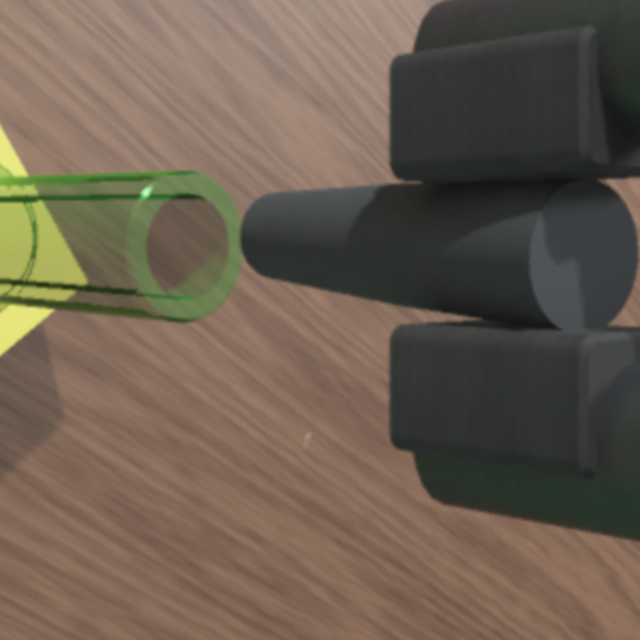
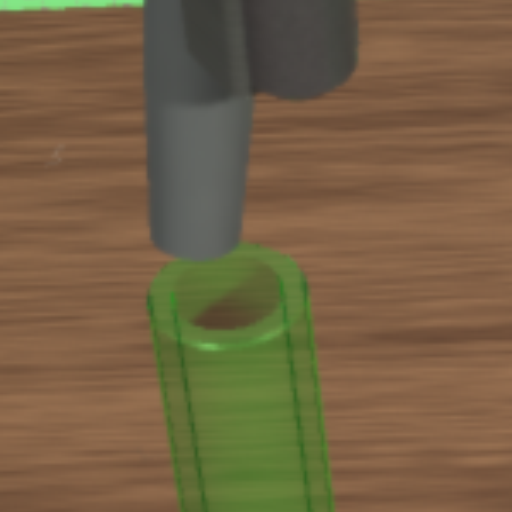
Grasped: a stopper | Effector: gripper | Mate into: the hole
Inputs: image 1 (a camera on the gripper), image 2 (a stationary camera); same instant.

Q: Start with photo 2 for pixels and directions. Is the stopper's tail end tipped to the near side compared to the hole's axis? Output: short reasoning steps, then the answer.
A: Tip at (195, 234)
10 mm back along its center line: (197, 151)
If it were straight, that would be at (184, 158)
The difference has a component of 6.0 px to the far side
At about 6.32 px/mm, that's 6.0 / 6.32 = 0.9 mm
Its tail end leans asin(0.9 / 10) = 5° that way, so its tip points to the near side
Answer: no

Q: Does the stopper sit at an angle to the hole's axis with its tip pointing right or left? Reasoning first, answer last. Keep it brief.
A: Tip at (195, 234)
10 mm back along its center line: (197, 151)
If it were straight, that would be at (184, 158)
The difference has a component of 14.5 px right
At about 10.01 px/mm, that's 14.5 / 10.01 = 1.4 mm
Its tail end leans asin(1.4 / 10) = 8° that way, so its tip points left
Answer: left

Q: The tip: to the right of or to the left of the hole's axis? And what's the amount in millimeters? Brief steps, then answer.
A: Tip at (195, 234), hole at (227, 292)
Gap along the axis ≈ 10.6 mm
Pushed straight in, it lands at (206, 312)
Its miss has a component of 23.3 px left
Scale that way ≈ 9.61 px/mm
Offset = 23.3 / 9.61 = 2.4 mm
Answer: 2.4 mm left

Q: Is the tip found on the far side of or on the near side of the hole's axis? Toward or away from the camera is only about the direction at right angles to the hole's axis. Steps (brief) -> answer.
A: Photo 2: tip at (195, 234), hole at (227, 292)
Photo 1: tip at (276, 235), hole at (188, 246)
Let g be the gap along the axis, d the offset away from photo 2's camera, and s the offset to the right in photo 2
s ≈ -2.4 mm
In photo 2 it looks 6.2 mm out along the axis: 0.76 g + 0.65 d = 6.2
In photo 1 it looks -1.5 mm across the axis (down is positive): 0.91 d - 0.41 s = -1.5
Solving: g = 10.5 mm, d = -2.7 mm
Answer: near side
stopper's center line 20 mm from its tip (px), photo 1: (394, 243)
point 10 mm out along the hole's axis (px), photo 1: (249, 248)
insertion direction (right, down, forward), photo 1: [-0.68, -0.03, 0.73]
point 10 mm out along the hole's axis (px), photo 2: (217, 219)
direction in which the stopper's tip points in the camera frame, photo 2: [-0.12, 0.76, 0.64]
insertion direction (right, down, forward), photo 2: [0.00, 0.68, 0.73]
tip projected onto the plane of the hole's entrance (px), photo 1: (212, 234)

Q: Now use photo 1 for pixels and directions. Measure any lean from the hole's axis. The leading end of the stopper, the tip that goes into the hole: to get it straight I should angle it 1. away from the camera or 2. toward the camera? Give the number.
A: 2

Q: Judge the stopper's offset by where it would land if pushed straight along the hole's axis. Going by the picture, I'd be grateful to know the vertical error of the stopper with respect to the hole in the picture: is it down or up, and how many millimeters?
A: Up, 1.5 mm
